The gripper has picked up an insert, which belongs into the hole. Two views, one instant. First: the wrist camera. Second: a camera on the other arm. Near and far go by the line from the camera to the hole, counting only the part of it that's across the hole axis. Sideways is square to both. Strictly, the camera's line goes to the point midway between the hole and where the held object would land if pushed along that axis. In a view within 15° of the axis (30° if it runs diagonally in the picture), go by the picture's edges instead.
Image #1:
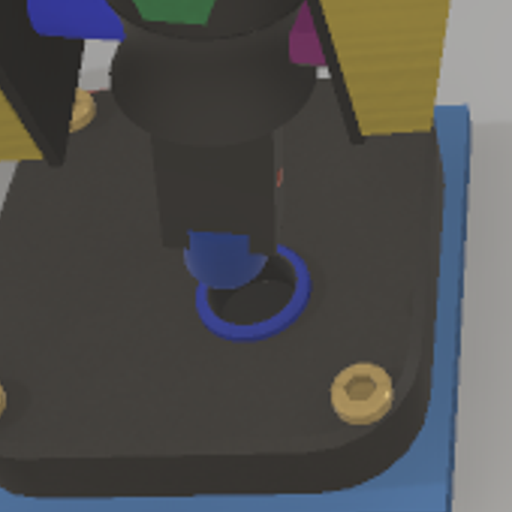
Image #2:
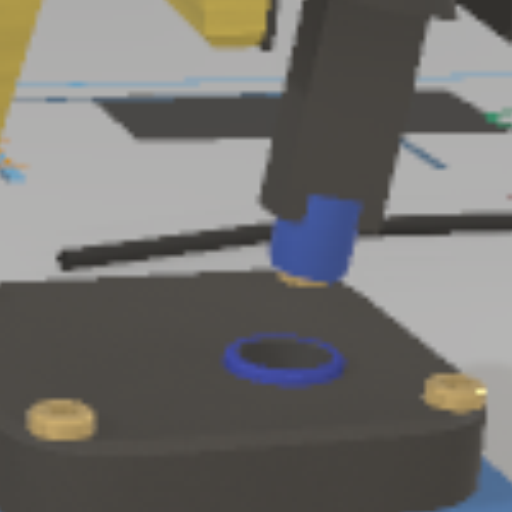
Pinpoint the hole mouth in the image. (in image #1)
(251, 286)

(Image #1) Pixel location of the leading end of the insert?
(226, 260)

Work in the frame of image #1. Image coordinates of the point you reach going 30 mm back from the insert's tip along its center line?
(213, 56)

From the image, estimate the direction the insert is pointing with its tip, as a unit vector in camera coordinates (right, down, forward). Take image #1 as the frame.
[-0.09, 0.72, 0.69]

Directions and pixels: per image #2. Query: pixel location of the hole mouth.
(284, 353)

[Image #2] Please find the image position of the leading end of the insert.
(305, 271)

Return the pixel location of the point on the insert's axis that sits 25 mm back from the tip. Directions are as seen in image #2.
(361, 30)

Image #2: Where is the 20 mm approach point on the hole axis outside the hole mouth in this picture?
(297, 166)

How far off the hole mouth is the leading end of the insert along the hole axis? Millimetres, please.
10 mm

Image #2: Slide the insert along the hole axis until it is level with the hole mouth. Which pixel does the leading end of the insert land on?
(299, 365)

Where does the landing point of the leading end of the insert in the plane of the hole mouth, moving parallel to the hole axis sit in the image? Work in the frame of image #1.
(247, 316)

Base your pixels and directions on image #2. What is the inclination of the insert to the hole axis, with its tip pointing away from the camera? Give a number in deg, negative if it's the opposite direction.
-4

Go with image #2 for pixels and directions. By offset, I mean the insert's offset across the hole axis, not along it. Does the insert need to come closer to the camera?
No.

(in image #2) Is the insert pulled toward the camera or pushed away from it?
pulled

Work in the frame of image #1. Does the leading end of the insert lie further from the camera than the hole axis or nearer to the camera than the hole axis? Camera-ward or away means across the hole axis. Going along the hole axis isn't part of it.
nearer

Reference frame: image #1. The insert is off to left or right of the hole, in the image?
Left
